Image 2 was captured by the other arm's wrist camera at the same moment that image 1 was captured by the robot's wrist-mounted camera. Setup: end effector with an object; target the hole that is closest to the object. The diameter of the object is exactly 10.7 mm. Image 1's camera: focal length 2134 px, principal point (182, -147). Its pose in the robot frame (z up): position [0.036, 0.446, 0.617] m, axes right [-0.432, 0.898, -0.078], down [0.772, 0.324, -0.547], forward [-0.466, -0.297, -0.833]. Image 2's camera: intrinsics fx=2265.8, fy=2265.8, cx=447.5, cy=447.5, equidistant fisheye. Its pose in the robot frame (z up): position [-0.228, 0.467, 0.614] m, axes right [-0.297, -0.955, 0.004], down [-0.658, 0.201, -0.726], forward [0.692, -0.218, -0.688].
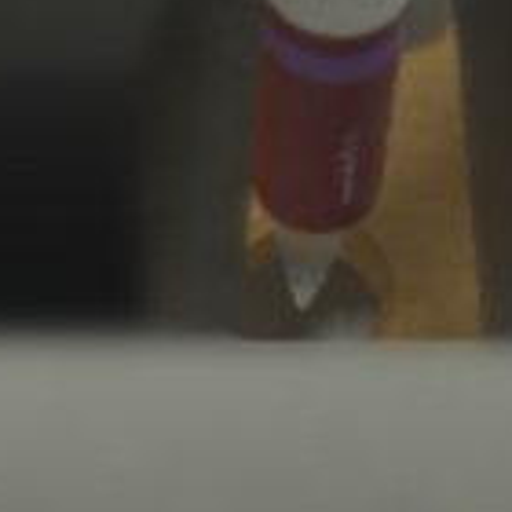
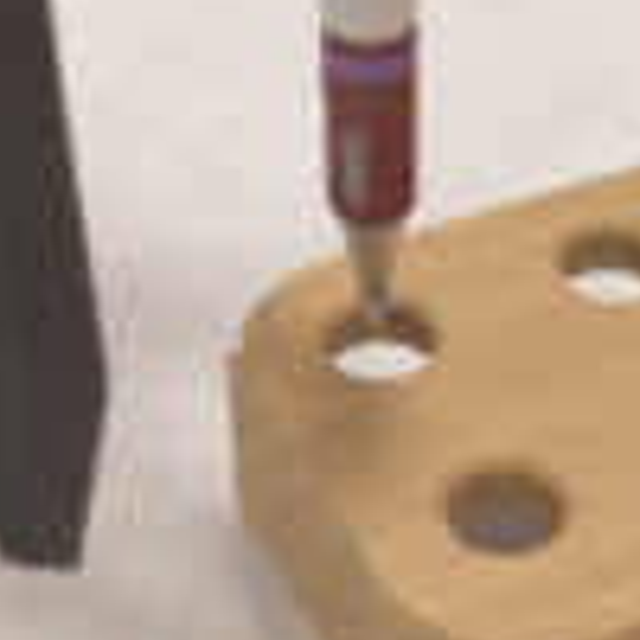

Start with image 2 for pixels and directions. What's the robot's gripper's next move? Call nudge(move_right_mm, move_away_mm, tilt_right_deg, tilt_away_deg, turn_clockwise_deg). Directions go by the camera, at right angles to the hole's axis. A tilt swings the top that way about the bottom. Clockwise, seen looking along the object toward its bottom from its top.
nudge(0.7, -1.0, 0, 7, 0)
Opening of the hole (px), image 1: (303, 290)
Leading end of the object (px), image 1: (302, 303)
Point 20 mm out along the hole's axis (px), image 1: (296, 198)
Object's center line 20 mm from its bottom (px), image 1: (314, 188)
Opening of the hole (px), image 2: (380, 332)
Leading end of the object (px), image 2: (374, 326)
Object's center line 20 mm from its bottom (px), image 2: (372, 209)
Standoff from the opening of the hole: 0.2 mm
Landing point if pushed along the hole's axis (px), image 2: (374, 327)
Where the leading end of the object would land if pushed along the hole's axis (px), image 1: (302, 304)

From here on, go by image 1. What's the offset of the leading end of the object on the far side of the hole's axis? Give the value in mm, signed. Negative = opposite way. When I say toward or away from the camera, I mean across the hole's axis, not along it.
-1.2

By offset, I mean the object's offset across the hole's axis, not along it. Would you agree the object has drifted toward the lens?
Yes
